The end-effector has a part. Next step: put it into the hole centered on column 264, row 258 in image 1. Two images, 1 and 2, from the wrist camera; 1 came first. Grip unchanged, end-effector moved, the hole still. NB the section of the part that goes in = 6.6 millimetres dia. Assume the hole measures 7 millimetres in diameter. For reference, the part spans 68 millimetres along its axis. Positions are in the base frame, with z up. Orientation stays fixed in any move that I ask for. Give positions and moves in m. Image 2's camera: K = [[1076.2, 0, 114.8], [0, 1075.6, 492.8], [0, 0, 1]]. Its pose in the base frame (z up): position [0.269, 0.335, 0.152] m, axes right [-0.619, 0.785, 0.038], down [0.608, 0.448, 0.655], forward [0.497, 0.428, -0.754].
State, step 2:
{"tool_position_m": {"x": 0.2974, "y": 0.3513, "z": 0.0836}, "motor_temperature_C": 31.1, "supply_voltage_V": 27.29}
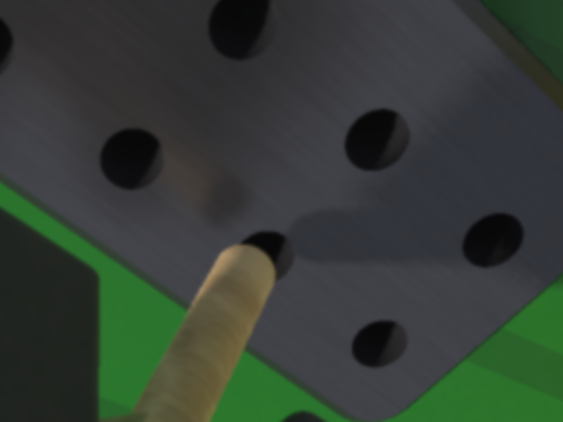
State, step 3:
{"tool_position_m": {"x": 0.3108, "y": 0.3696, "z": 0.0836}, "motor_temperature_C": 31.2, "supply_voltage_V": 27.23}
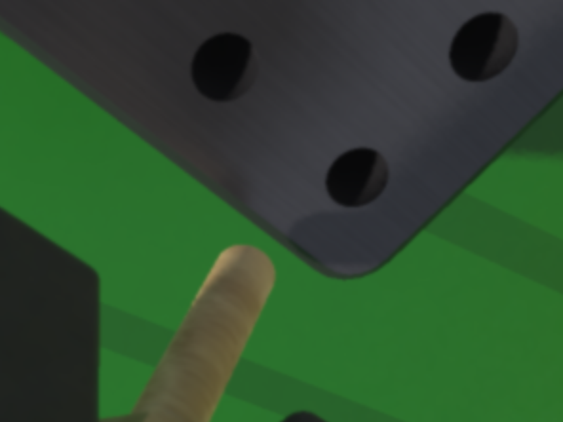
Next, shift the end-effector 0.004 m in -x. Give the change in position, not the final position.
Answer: {"x": -0.0040, "y": 0.0000, "z": 0.0000}
